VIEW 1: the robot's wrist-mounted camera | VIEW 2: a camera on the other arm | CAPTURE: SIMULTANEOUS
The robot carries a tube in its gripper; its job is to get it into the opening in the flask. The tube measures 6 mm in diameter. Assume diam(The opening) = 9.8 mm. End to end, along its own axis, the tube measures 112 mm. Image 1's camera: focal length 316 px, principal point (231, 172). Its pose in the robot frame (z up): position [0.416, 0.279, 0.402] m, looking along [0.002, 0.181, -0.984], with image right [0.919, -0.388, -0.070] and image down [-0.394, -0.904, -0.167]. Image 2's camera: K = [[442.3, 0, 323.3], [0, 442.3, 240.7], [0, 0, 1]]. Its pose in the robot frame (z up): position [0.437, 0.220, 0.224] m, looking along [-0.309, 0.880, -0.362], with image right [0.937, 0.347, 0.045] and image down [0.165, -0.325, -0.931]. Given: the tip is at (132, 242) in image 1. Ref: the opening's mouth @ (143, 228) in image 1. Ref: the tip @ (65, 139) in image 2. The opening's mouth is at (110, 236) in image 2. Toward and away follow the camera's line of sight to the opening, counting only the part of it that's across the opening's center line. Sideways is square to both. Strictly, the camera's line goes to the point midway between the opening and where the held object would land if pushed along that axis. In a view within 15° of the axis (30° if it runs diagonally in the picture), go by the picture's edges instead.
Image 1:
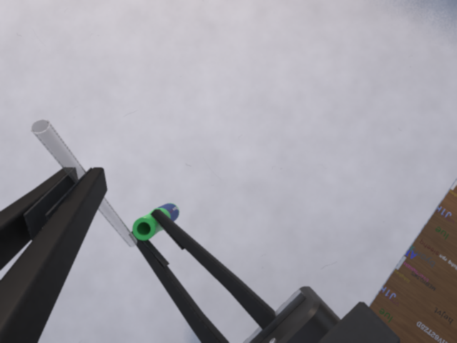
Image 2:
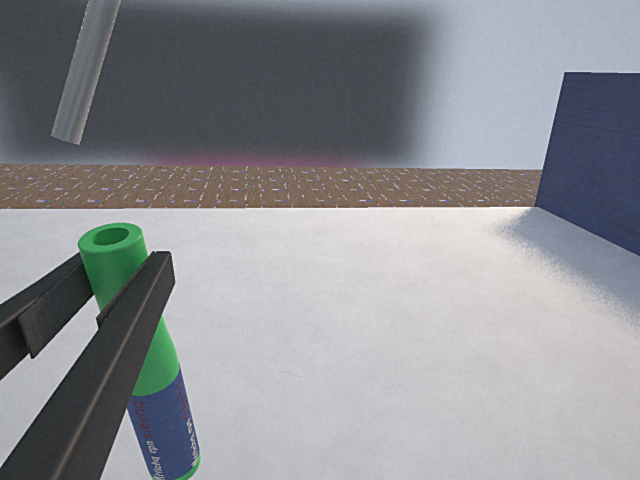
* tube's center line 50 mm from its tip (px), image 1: (105, 208)
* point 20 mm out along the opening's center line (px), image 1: (135, 234)
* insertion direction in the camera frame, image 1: [-0.01, 0.01, 1.00]
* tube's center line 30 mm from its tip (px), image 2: (101, 14)
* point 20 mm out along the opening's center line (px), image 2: (90, 167)
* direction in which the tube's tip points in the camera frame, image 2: [-0.35, 0.93, 0.13]
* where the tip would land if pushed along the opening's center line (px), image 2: (96, 241)
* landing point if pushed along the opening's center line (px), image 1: (144, 234)

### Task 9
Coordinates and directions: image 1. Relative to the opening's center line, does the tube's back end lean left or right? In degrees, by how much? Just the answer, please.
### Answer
0°

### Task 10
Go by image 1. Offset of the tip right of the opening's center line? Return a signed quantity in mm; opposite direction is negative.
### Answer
0

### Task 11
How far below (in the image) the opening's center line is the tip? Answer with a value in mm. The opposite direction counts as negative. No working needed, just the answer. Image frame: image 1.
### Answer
4

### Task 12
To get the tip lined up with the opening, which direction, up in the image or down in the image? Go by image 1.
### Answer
up

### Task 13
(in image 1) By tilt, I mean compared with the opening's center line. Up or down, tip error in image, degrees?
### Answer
Down 30°

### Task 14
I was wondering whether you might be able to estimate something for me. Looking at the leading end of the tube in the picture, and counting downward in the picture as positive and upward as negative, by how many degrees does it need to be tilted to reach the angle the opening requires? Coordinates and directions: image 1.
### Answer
-30°
